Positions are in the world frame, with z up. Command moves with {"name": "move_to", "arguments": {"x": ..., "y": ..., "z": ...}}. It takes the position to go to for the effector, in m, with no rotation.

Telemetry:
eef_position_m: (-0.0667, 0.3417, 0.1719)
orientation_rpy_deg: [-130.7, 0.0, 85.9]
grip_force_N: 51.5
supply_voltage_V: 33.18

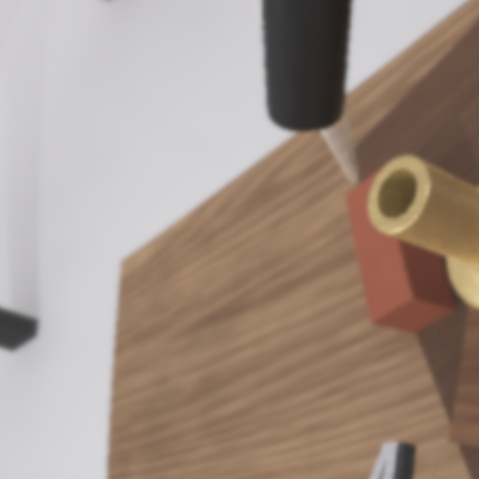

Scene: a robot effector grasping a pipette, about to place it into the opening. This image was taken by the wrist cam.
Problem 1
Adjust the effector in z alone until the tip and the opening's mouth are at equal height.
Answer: {"name": "move_to", "arguments": {"x": -0.0667, "y": 0.3417, "z": 0.1634}}
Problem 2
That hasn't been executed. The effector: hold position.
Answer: {"name": "move_to", "arguments": {"x": -0.0667, "y": 0.3417, "z": 0.1719}}
